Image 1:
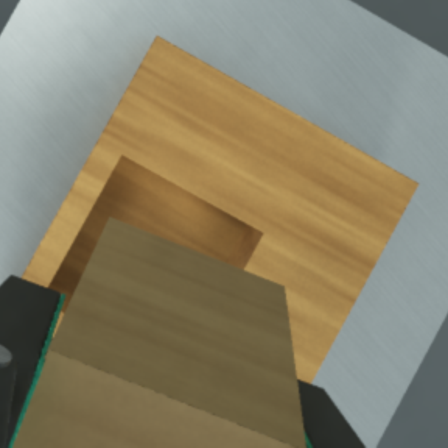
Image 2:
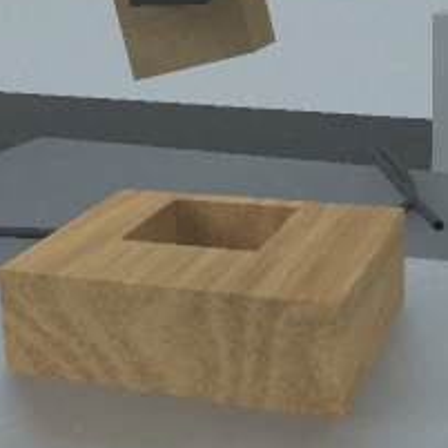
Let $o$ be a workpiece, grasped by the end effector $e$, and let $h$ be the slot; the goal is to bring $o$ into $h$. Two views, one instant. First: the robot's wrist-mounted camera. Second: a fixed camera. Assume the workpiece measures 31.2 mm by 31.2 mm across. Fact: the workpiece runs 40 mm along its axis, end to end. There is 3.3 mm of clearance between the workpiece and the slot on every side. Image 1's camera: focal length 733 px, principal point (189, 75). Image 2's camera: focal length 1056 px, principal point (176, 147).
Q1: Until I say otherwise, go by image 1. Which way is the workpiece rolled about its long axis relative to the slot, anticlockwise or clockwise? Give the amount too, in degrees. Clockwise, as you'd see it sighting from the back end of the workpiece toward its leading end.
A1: anticlockwise, 8°
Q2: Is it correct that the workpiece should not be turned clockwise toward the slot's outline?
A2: No
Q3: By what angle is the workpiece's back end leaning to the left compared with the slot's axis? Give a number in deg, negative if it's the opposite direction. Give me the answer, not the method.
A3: 8
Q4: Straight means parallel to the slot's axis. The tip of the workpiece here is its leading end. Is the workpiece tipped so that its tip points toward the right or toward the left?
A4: Its tip points toward the right.
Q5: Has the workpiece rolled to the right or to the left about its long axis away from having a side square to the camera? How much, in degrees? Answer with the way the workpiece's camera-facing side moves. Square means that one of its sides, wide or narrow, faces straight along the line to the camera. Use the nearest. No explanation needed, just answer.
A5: right, 11°
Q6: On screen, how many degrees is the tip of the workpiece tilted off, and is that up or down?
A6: 10°, up
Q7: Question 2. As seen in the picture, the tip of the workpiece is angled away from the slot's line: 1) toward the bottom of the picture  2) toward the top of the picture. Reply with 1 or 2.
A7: 2
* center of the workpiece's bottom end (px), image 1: (163, 331)
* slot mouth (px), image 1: (153, 266)
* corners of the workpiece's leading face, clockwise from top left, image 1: (109, 216), (284, 285), (215, 440), (48, 374)
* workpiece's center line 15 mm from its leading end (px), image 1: (153, 383)
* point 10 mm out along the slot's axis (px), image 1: (154, 278)
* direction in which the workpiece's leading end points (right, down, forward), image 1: [0.07, -0.18, 0.98]
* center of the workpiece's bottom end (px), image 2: (207, 60)
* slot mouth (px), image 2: (212, 223)
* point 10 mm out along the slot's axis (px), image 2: (211, 187)
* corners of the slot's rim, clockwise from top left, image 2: (119, 239), (175, 198), (300, 207), (257, 251)
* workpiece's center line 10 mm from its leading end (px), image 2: (198, 22)
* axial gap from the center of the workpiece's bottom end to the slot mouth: 44.3 mm
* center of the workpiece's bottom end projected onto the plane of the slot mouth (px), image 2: (215, 223)
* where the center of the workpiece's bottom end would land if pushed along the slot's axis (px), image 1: (156, 264)
